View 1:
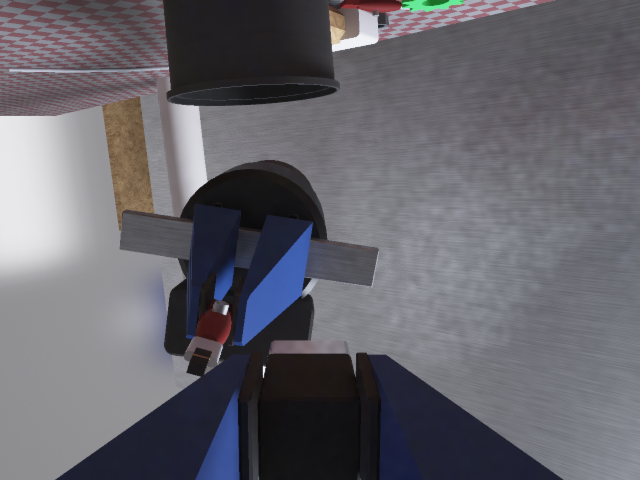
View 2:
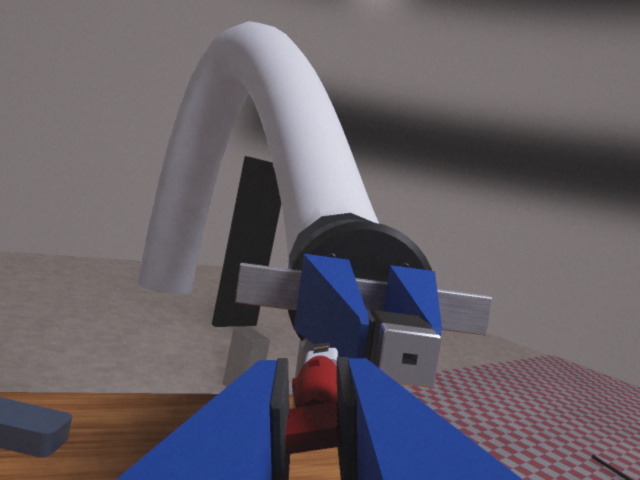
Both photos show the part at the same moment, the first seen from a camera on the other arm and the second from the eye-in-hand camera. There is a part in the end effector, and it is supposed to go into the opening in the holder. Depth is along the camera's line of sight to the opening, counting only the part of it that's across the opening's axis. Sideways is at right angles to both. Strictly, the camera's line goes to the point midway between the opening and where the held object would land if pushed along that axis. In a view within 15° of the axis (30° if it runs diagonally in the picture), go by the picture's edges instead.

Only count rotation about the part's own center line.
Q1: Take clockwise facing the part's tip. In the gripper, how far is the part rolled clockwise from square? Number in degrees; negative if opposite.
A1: 8
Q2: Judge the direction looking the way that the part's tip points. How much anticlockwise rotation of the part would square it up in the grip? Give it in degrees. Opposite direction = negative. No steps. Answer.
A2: -8
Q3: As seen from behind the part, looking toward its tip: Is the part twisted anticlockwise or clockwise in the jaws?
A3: anticlockwise
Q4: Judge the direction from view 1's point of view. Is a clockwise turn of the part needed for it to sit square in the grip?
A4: no
